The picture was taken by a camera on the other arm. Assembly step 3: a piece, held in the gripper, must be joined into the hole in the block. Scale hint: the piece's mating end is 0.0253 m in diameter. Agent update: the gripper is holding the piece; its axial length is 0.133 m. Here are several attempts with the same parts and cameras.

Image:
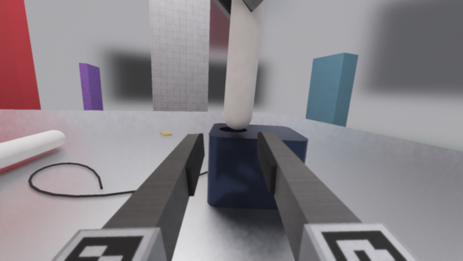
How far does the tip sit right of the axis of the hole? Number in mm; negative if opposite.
3.0

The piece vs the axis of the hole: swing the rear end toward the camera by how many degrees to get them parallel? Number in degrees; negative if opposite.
-1

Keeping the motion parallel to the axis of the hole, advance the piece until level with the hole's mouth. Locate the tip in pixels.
(236,131)

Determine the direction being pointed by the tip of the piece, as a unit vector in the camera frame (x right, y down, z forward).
[-0.08, 0.97, 0.22]

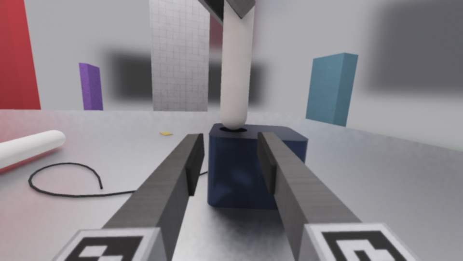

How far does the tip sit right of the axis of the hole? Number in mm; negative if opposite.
-0.4

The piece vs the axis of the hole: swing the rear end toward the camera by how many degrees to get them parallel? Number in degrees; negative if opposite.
0

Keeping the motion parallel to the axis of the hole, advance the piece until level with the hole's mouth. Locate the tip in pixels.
(232,129)

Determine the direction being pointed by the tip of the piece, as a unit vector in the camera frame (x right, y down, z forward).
[-0.05, 0.98, 0.20]

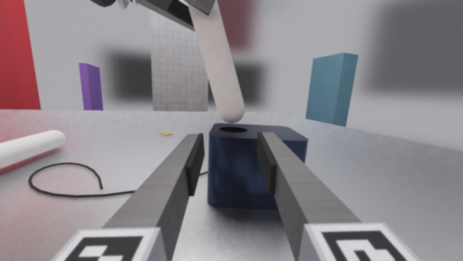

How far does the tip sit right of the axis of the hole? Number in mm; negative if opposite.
1.2

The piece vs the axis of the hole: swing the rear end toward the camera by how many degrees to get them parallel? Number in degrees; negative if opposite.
5

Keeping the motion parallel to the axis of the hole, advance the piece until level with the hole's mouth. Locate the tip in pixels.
(234,130)

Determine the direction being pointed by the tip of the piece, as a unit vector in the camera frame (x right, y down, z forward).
[0.26, 0.96, 0.10]

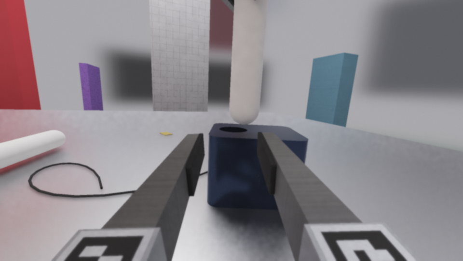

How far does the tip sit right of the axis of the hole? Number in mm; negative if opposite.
8.8

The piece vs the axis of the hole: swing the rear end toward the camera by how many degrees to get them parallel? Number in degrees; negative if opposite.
0

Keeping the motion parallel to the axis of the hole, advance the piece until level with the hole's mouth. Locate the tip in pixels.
(242,133)

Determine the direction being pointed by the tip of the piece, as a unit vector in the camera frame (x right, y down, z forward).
[-0.05, 0.98, 0.20]

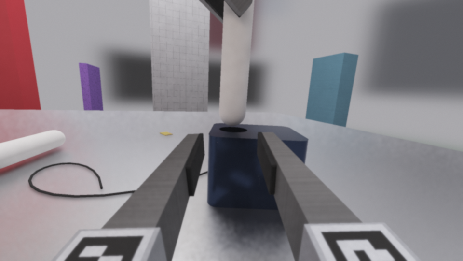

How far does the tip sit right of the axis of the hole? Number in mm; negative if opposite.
-1.8

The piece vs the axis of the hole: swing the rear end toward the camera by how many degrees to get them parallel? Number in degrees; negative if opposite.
-1

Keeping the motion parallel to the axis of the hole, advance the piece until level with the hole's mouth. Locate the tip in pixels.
(231,128)

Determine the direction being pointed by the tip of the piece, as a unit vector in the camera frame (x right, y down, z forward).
[-0.06, 0.97, 0.22]

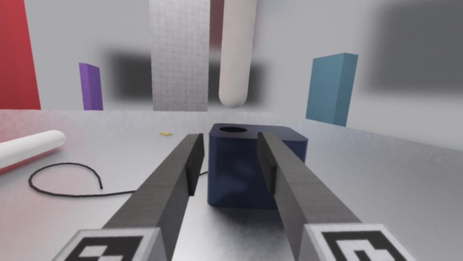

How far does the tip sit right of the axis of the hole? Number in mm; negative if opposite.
-2.3

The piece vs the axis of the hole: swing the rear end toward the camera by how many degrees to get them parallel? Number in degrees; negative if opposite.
-5

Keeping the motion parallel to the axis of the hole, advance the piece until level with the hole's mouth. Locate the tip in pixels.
(230,129)

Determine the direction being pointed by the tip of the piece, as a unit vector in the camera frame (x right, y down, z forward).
[-0.08, 0.95, 0.29]

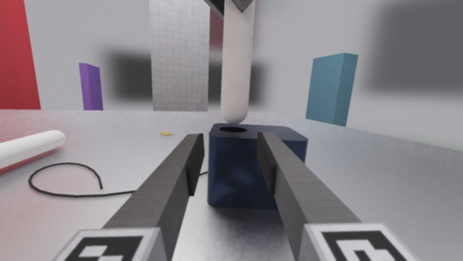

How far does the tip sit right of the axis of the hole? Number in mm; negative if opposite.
0.0

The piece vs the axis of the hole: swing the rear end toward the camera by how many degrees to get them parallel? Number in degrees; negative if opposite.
0

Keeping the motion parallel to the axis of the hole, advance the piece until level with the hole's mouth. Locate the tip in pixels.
(233,129)

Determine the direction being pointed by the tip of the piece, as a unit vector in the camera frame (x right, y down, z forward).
[-0.05, 0.98, 0.20]

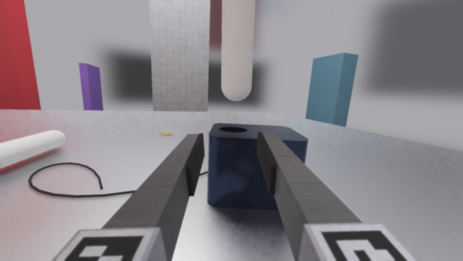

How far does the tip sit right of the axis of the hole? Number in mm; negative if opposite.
1.1

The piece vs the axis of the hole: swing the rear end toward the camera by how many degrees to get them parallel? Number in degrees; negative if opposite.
0

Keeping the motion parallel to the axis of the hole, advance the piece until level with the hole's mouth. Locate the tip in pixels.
(234,132)

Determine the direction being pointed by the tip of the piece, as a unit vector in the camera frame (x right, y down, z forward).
[-0.02, 0.98, 0.21]
